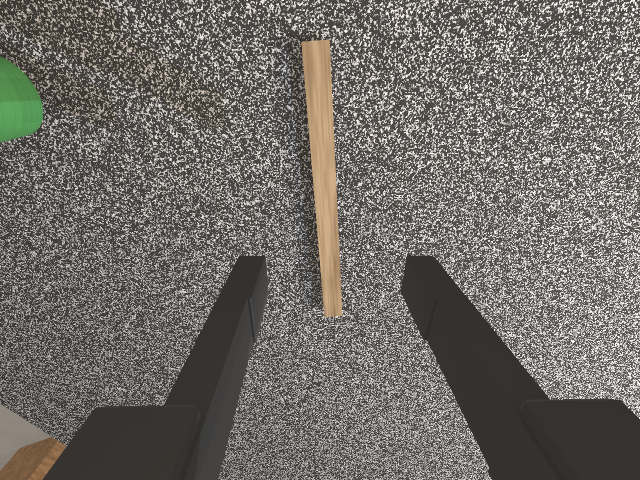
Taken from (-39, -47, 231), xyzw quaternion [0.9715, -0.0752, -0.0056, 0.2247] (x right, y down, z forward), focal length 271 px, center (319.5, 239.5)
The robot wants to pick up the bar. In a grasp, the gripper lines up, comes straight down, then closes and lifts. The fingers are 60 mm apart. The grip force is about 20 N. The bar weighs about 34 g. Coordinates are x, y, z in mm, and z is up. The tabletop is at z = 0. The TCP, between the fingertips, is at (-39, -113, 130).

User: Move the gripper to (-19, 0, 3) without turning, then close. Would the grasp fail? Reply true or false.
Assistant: true

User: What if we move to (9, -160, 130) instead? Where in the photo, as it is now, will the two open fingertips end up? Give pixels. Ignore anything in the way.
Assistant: (383, 337) and (500, 336)

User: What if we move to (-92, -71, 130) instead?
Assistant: (105, 199) and (264, 200)
